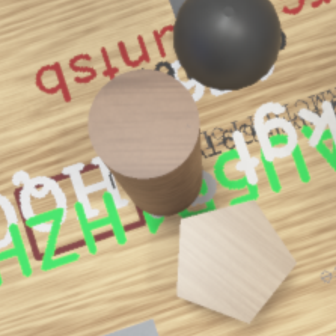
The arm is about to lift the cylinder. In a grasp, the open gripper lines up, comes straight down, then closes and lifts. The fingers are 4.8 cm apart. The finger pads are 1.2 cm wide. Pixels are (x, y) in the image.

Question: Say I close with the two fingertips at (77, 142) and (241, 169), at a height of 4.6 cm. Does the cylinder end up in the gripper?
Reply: Yes
